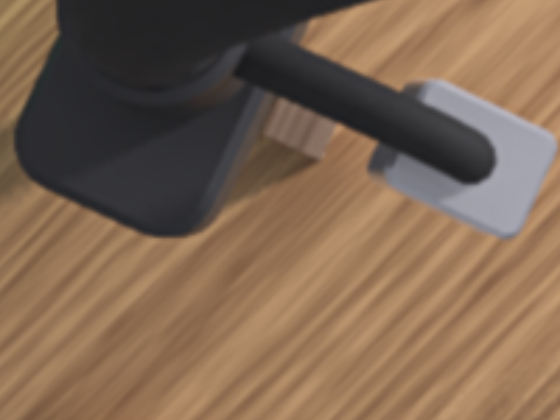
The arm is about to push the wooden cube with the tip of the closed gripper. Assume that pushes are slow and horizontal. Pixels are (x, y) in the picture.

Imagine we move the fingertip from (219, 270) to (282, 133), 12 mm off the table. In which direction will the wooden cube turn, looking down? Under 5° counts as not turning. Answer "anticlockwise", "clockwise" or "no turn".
clockwise
